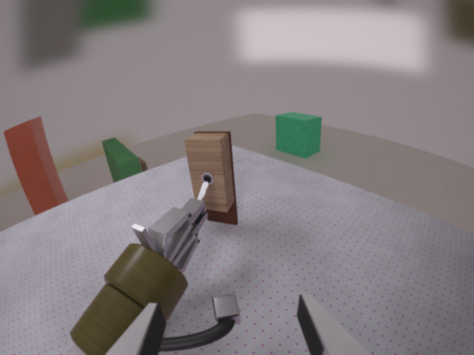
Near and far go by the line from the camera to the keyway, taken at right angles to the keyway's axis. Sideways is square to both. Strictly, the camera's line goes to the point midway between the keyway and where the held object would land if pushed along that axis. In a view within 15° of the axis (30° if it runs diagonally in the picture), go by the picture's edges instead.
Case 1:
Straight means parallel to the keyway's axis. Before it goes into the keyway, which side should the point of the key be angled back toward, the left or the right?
It should be angled back toward the right.
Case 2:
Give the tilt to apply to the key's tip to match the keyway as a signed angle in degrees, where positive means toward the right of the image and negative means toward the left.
+21°
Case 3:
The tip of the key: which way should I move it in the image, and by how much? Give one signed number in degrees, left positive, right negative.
-21°
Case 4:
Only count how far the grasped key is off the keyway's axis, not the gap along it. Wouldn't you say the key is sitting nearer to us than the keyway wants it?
Yes
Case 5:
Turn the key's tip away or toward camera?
away
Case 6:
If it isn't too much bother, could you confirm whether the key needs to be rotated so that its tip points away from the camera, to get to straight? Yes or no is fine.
Yes
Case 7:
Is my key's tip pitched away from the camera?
No.
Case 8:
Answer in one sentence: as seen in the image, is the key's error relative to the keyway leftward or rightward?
Its error is rightward.
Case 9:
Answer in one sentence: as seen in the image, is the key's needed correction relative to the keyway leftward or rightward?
Its needed correction is leftward.
